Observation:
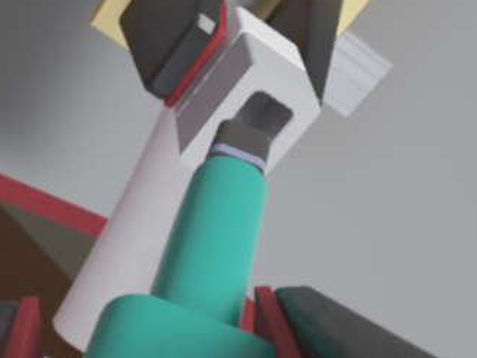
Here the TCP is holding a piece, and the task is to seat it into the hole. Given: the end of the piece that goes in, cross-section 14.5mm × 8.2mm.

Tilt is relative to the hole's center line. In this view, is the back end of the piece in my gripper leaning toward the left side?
Yes
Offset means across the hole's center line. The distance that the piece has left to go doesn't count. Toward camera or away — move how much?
6 mm away from the camera.
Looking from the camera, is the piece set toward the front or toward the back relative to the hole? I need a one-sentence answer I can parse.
It is set toward the front.
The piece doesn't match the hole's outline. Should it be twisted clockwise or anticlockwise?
clockwise
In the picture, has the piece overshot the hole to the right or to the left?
It has overshot to the left.
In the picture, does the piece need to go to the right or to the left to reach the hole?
It needs to go to the right.
